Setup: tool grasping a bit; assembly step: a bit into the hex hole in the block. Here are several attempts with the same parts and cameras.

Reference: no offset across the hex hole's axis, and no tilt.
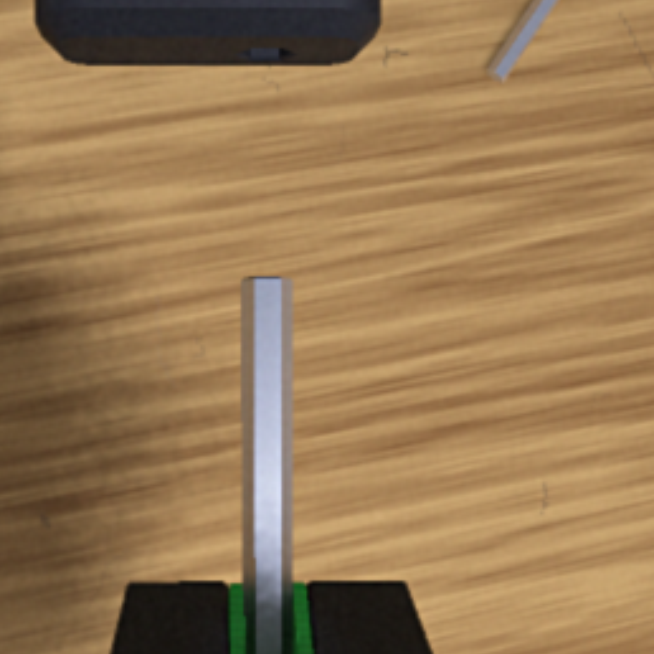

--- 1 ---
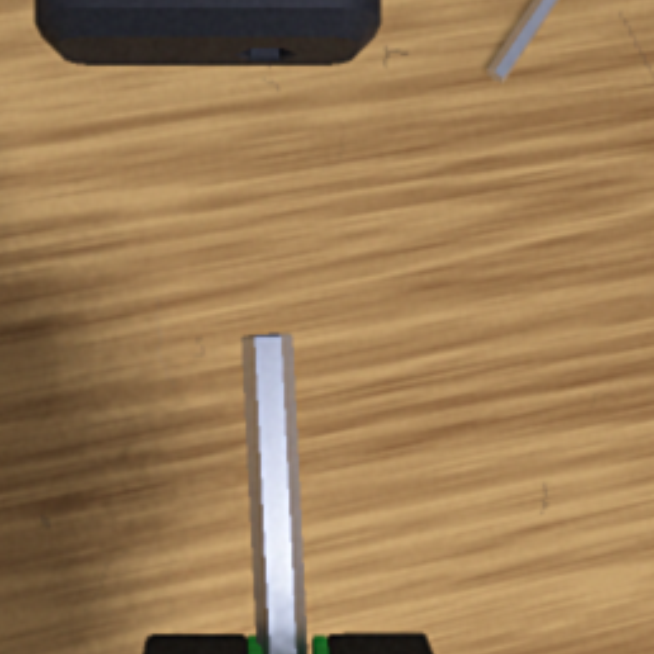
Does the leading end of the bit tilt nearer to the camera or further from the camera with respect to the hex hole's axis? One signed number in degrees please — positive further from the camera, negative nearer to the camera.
-1
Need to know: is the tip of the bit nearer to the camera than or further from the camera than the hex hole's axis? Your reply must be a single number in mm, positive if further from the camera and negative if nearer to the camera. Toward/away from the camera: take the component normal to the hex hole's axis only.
0.0
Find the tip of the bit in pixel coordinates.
(266, 334)
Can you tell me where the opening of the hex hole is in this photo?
(266, 54)
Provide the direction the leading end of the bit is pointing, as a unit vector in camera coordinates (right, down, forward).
[-0.05, -1.00, -0.05]

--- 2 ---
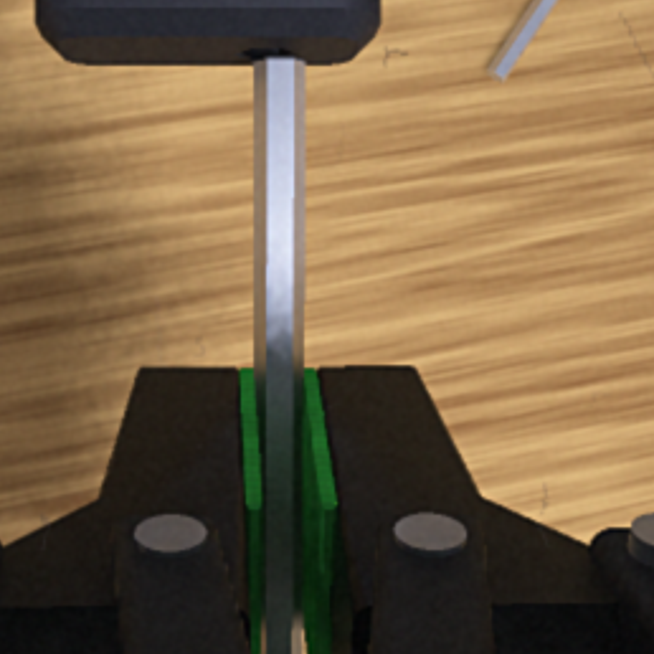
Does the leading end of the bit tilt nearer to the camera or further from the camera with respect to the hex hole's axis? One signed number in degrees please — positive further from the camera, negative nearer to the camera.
-5
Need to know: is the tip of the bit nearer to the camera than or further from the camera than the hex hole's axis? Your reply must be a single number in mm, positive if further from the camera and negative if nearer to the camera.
-2.3
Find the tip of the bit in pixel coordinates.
(279, 59)
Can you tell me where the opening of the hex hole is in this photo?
(266, 54)
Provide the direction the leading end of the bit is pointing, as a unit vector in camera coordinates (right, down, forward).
[0.00, -0.99, -0.12]

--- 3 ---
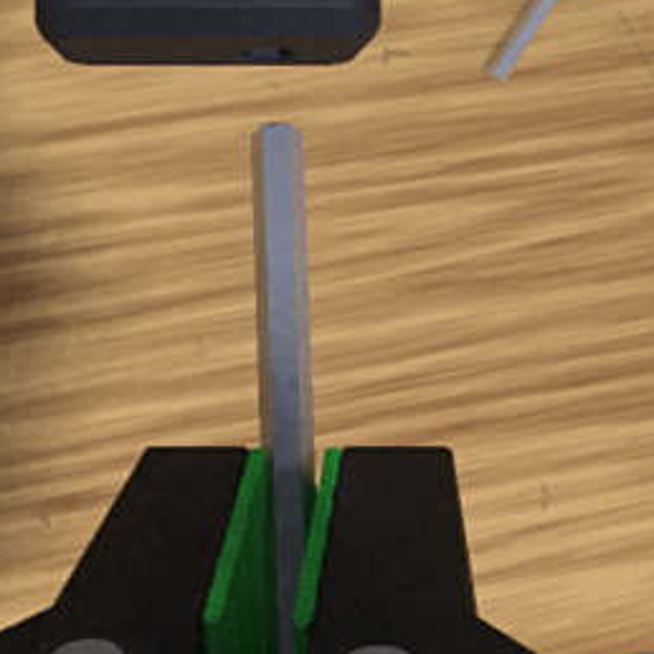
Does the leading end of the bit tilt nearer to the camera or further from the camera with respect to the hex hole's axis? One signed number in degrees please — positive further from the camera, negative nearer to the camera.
13
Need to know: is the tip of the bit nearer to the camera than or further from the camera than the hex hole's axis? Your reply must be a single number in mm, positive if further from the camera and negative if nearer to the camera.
-1.1
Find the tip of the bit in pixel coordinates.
(276, 131)
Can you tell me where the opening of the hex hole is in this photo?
(266, 54)
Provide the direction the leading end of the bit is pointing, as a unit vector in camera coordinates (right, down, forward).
[-0.03, -0.98, 0.19]

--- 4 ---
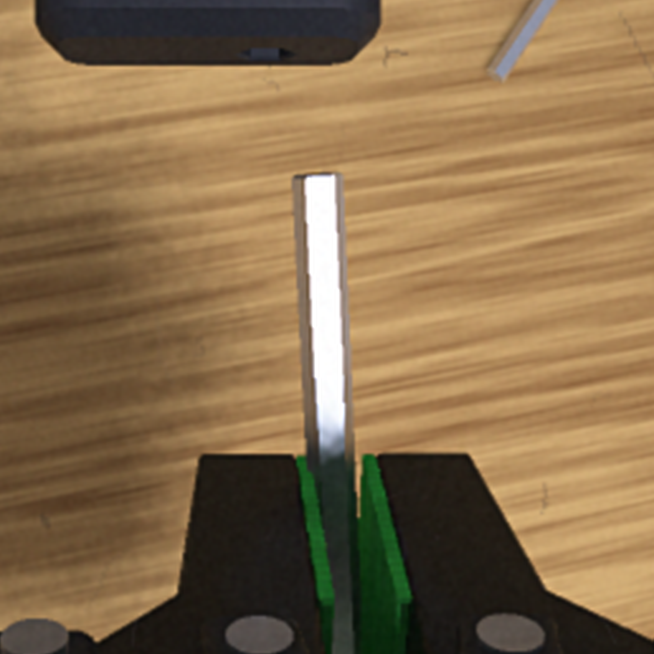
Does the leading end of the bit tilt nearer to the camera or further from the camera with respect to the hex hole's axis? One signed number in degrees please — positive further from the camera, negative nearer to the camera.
-12
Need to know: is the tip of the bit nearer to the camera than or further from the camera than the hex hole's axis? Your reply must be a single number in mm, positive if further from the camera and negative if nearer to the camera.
0.0
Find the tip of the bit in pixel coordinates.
(317, 173)
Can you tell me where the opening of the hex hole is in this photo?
(266, 54)
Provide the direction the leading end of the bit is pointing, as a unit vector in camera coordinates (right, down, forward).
[-0.06, -0.97, -0.24]

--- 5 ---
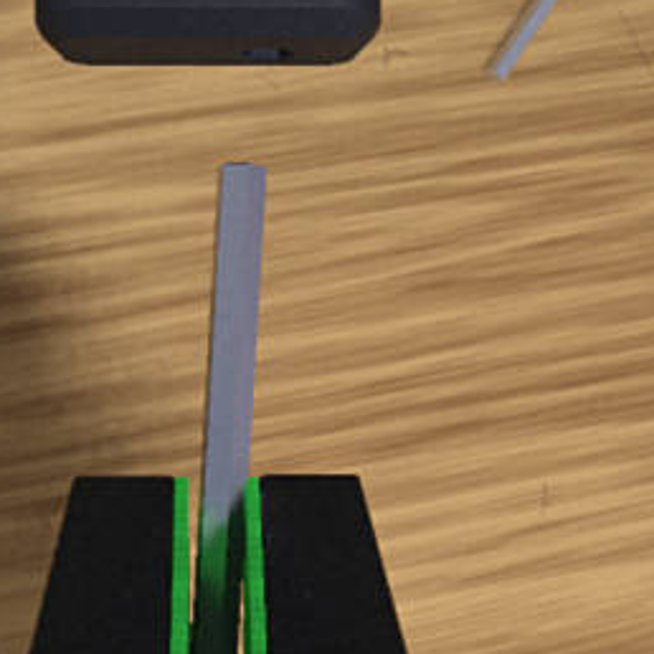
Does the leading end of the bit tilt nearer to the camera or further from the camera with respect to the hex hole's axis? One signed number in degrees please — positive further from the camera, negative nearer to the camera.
-1
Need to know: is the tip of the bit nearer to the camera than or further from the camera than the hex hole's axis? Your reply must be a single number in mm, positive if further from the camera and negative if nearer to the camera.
1.2
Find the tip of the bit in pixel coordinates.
(242, 164)
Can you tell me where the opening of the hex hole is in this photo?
(266, 54)
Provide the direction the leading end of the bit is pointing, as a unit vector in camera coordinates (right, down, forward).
[0.06, -1.00, -0.06]

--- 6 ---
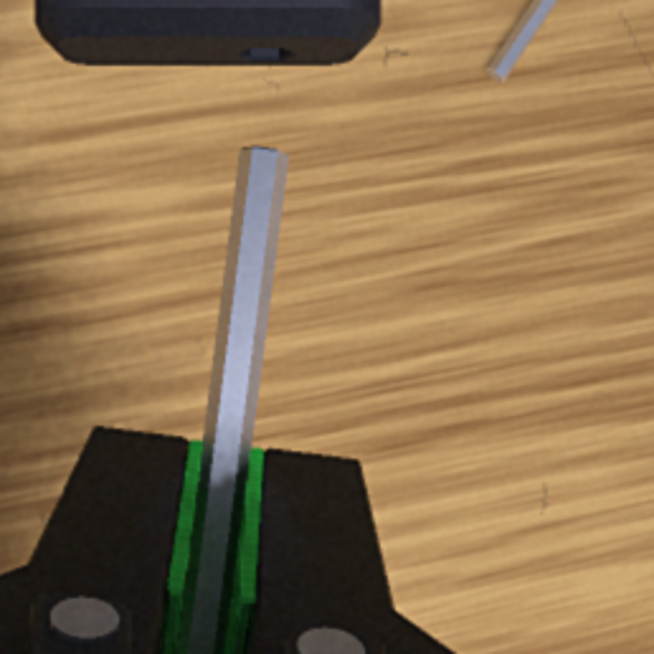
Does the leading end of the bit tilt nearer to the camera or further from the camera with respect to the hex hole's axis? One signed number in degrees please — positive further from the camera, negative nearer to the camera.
0
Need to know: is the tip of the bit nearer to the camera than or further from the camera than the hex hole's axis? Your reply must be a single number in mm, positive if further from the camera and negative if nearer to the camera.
4.8
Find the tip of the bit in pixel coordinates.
(264, 150)
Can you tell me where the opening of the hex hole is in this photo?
(266, 54)
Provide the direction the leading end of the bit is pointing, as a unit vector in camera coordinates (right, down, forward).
[0.13, -0.99, -0.04]

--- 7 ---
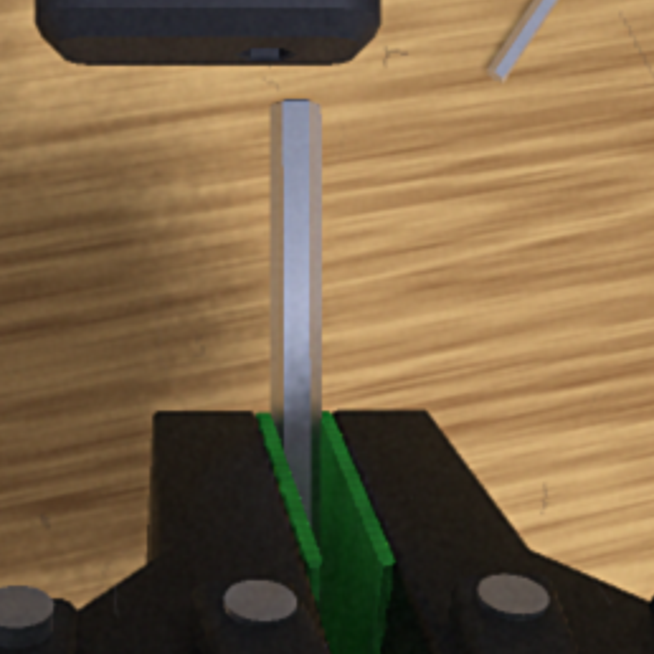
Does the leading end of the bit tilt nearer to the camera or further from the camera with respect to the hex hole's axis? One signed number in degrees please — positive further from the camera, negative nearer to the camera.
0
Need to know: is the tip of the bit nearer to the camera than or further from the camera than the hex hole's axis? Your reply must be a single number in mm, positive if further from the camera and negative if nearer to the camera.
0.2
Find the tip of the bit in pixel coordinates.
(295, 103)
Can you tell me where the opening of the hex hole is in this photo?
(266, 54)
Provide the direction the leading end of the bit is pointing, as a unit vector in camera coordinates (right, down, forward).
[0.00, -1.00, -0.03]
